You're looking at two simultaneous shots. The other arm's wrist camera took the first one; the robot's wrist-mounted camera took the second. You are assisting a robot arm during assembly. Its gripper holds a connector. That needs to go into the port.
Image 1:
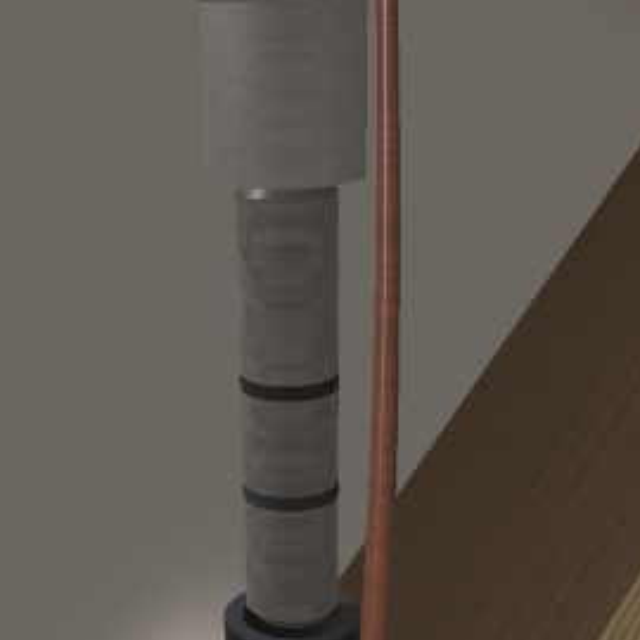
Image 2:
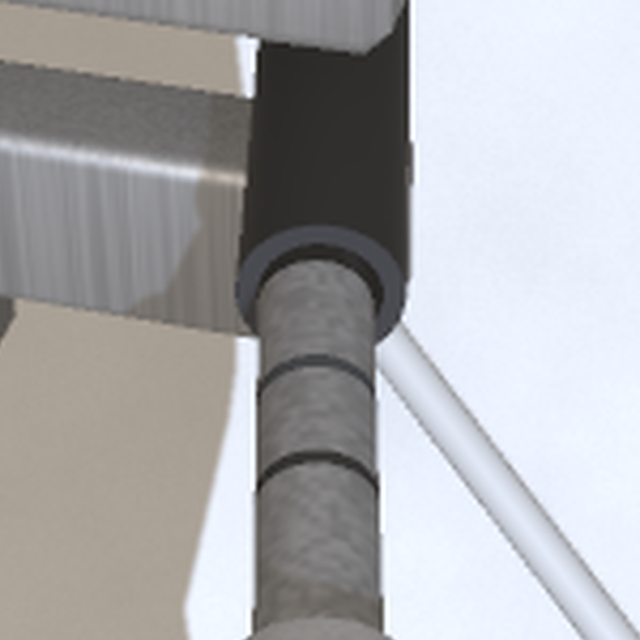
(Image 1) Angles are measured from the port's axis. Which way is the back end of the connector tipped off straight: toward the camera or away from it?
The back end is tipped away from the camera.
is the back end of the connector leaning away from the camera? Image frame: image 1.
yes
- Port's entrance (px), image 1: [292, 614]
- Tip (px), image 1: [292, 613]
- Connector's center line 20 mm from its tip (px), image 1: [288, 333]
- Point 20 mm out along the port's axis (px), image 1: [289, 339]
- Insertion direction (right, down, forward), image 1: [0.02, 0.89, 0.45]
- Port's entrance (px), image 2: [320, 293]
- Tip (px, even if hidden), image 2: [315, 295]
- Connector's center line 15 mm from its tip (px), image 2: [317, 476]
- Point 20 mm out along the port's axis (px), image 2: [308, 540]
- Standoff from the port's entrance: 0.2 mm
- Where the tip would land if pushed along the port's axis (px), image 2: [315, 293]
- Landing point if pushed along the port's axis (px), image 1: [292, 616]
